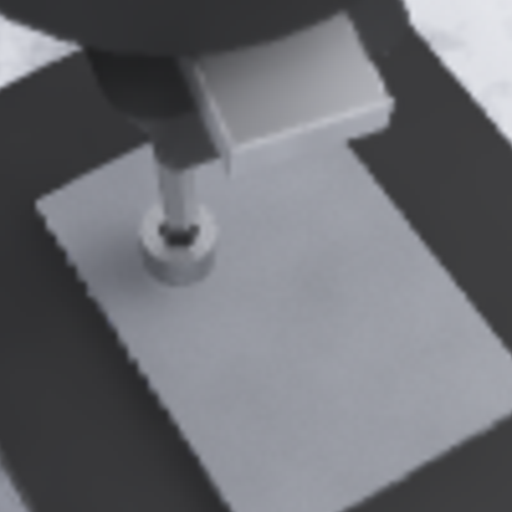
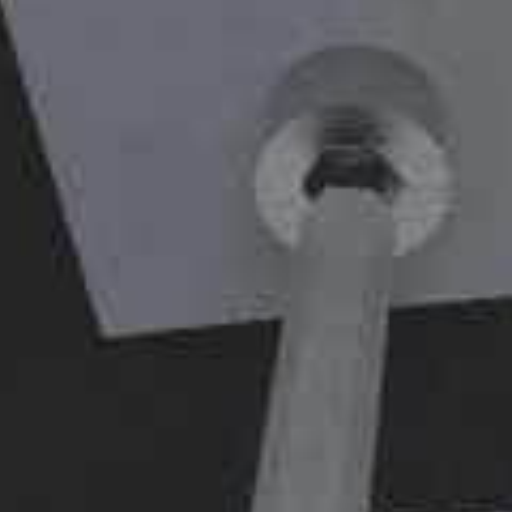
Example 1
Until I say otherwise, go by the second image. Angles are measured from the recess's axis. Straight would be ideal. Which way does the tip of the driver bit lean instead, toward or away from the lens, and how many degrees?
Toward the lens, 3.4°
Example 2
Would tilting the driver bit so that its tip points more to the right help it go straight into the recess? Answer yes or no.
no
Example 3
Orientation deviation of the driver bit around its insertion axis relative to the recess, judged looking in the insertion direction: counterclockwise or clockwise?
clockwise
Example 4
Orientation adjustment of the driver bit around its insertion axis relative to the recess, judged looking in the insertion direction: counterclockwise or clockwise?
counterclockwise
